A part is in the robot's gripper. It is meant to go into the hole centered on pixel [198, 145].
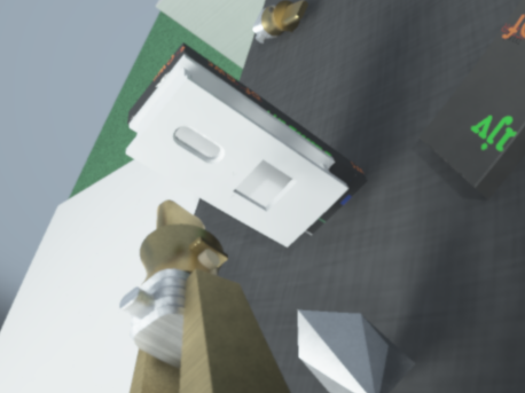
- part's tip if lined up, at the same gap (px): (204, 192)
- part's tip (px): (181, 214)
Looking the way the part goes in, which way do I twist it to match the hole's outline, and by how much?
Counterclockwise, 5°
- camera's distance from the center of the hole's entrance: 18.9 cm
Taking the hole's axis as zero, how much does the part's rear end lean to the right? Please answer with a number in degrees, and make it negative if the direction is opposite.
-1
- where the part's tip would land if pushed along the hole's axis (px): (179, 166)
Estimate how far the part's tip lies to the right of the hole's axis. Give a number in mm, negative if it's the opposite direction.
-8
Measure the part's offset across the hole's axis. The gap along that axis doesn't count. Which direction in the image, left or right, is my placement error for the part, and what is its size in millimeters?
Left, 8 mm
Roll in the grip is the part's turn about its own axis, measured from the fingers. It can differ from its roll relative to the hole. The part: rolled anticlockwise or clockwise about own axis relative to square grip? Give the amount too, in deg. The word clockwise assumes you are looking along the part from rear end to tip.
clockwise, 14 degrees
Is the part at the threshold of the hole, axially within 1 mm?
no
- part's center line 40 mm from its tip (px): (182, 305)
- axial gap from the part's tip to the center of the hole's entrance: 29 mm
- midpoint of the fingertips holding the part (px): (187, 309)
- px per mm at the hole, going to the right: 2.7
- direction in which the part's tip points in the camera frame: [-0.02, -0.41, 0.91]
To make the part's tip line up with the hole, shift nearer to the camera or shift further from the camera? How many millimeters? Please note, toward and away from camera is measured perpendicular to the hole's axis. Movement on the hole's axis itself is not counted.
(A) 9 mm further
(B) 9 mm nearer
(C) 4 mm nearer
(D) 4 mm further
B
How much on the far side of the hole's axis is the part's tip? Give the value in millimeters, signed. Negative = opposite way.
9
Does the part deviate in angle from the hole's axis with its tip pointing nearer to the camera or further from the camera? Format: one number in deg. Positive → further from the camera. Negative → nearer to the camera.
1
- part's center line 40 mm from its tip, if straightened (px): (185, 307)
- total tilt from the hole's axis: 2 degrees
